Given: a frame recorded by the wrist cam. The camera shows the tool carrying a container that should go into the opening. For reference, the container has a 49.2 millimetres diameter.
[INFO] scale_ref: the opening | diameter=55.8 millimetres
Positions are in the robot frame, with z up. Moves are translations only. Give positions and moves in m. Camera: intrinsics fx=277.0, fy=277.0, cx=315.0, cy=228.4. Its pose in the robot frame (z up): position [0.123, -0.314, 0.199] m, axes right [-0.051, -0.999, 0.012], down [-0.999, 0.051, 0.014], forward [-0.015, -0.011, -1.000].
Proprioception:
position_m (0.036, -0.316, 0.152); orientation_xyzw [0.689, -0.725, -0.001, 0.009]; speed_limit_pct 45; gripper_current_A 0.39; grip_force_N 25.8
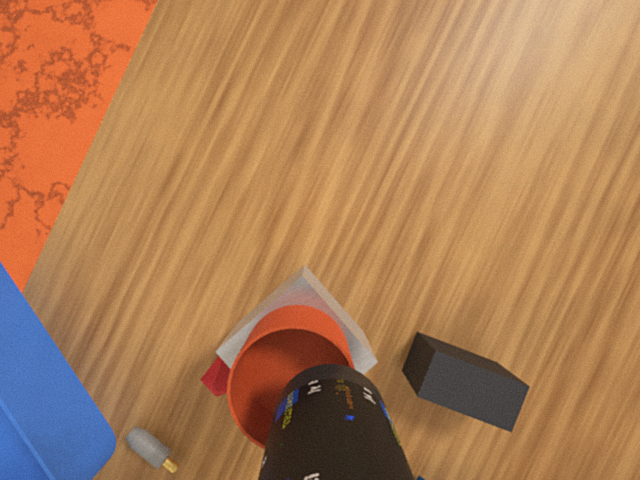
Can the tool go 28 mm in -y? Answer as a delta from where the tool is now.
(0.000, -0.028, 0.000)
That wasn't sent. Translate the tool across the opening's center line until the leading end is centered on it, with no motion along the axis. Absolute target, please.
(0.047, -0.300, 0.152)
